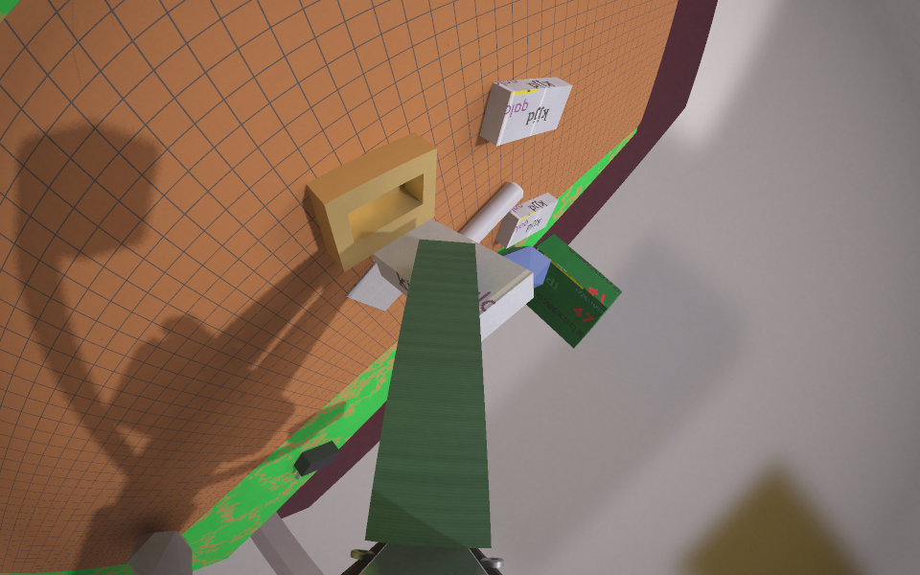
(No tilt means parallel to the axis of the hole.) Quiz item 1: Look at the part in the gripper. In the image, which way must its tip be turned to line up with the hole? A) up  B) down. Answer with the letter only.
A
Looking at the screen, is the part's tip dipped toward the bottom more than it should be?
Yes
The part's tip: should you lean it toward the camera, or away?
toward
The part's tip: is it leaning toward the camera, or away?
away
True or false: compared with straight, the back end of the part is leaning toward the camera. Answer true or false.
true
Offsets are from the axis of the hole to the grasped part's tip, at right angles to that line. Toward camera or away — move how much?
13 mm toward the camera.
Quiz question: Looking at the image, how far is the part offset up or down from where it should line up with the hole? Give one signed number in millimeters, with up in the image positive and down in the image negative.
-6 mm
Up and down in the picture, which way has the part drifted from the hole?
Down
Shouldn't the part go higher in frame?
Yes
